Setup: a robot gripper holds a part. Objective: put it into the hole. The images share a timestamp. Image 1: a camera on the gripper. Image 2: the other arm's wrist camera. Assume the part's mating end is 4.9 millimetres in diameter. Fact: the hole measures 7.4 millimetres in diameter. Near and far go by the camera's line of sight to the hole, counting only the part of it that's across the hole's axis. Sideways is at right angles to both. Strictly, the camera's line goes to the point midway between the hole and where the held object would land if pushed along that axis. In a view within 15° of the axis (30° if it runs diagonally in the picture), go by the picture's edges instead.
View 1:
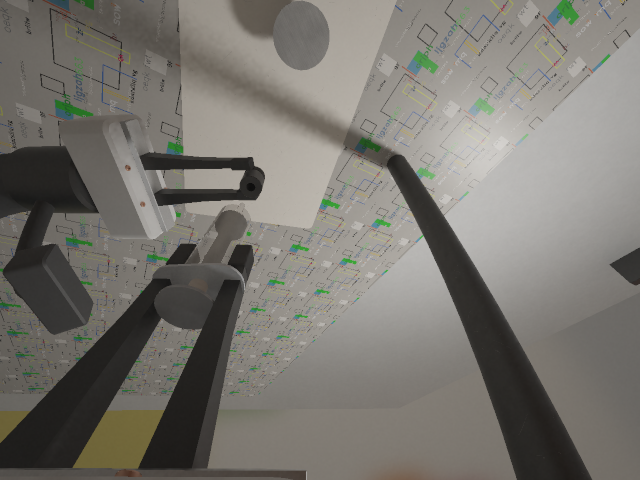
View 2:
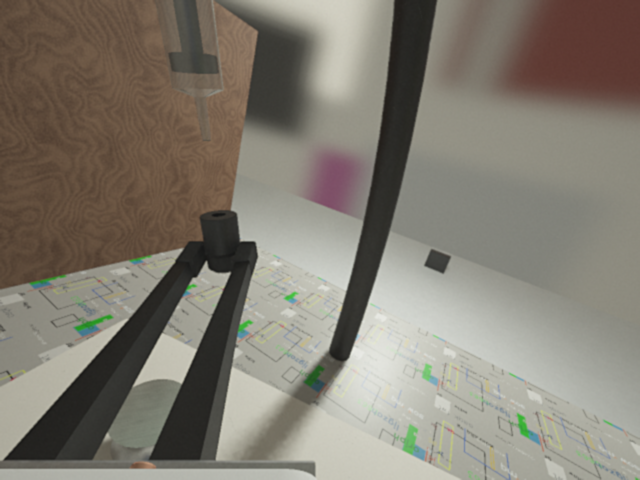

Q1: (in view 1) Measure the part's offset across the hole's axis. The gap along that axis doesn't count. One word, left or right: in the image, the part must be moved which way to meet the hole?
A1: right

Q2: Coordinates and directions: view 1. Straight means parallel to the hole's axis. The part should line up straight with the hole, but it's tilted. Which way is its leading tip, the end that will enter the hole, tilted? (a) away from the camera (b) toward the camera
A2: b

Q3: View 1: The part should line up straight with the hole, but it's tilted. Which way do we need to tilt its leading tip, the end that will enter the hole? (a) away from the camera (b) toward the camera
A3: a

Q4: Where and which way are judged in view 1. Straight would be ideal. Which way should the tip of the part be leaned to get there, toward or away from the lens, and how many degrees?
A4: Away from the lens, 3°

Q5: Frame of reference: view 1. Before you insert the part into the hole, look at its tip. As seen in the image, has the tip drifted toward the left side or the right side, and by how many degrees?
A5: The right side, 4 degrees

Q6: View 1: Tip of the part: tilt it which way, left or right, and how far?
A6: 4° to the left
